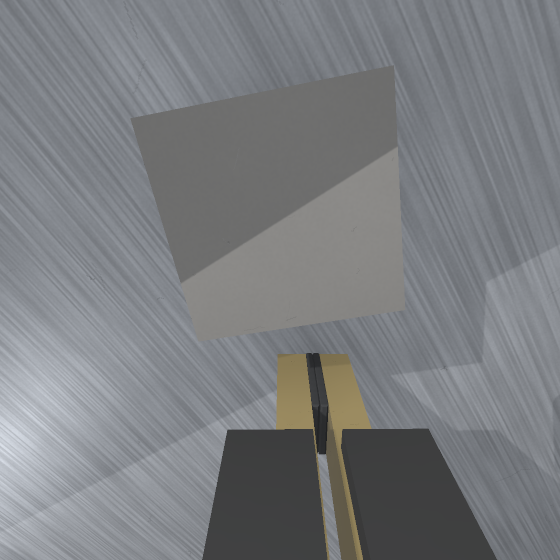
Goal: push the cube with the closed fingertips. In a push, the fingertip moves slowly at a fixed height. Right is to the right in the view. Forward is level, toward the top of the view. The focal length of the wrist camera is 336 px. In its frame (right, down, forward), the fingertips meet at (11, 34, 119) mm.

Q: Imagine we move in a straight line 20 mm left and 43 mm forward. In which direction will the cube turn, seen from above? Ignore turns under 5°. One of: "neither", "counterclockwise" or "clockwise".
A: clockwise

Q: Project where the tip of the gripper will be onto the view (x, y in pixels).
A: (250, 259)

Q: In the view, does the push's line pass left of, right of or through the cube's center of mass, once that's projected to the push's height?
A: Left of it
